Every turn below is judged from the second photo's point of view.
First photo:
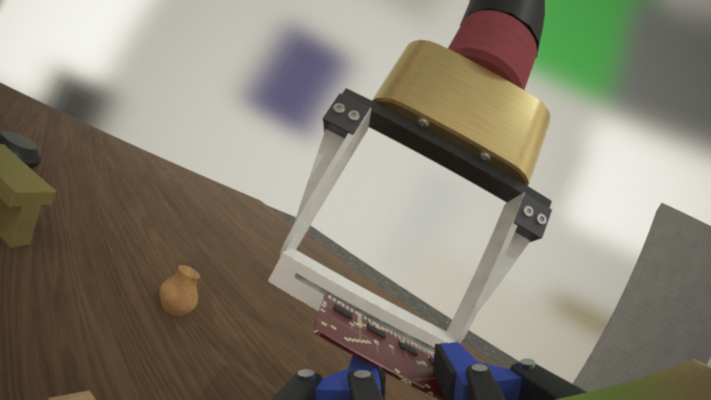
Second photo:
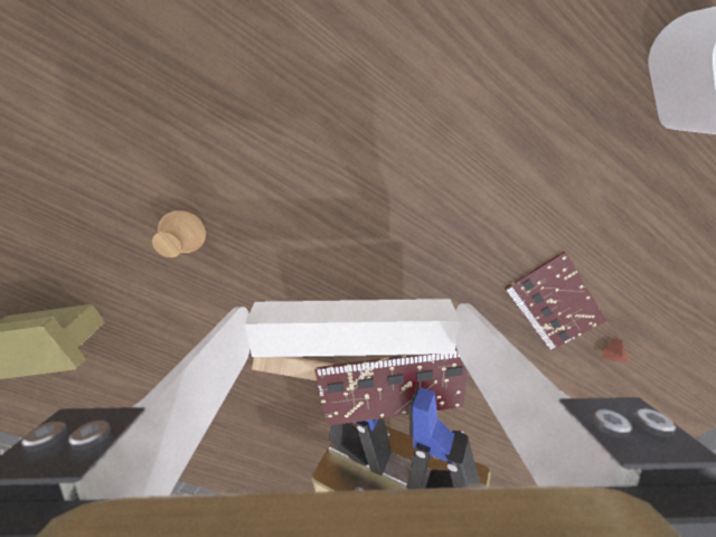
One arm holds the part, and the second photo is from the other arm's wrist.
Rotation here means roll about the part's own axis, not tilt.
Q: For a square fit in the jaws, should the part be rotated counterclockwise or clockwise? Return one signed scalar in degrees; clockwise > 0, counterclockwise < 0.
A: +32
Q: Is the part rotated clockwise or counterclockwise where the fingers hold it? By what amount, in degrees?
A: Counterclockwise, 32 degrees
